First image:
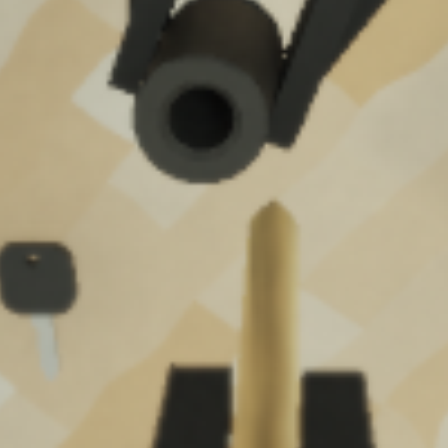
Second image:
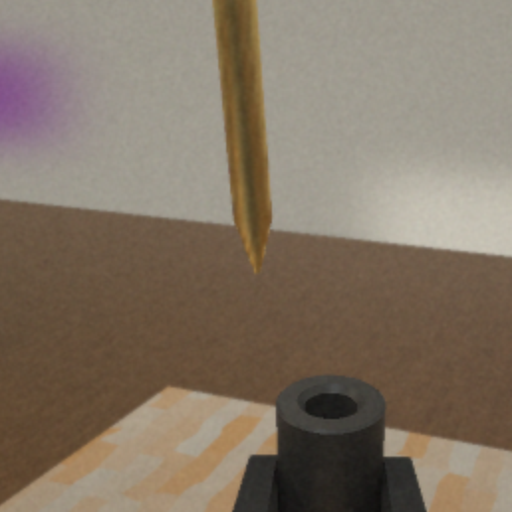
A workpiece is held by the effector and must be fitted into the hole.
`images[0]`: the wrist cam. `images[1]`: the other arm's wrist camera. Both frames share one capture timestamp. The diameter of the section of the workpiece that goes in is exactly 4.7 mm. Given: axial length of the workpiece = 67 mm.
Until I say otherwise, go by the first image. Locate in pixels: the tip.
[273, 202]
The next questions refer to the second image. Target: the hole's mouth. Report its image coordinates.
[330, 400]
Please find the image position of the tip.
[257, 272]
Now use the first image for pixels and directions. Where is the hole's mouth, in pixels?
[200, 121]
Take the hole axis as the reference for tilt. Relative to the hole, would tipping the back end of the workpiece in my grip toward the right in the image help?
No
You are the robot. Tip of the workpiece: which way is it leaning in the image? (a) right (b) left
b
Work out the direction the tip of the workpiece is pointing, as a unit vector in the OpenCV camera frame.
[-0.01, -0.28, 0.96]
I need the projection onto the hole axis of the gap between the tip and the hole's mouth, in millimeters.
19.7 mm
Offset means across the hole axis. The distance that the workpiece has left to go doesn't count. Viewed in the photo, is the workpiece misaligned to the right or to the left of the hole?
Right
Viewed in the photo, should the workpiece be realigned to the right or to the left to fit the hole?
Left
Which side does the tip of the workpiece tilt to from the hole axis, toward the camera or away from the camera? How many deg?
away, 1.5°
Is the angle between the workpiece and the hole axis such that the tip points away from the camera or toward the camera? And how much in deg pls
away, 1.5°
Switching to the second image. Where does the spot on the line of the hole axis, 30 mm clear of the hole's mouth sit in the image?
[333, 188]
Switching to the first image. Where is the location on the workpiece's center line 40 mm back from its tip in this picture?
[266, 393]
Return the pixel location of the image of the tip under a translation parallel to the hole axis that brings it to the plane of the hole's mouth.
[285, 134]
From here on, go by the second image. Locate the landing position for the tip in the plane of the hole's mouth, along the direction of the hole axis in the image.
[261, 407]
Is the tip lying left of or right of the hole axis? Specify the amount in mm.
left, 9.4 mm
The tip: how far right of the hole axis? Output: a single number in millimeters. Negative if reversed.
-9.4
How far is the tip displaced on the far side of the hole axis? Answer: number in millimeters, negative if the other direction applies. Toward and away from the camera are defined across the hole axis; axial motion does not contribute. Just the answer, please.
-1.5
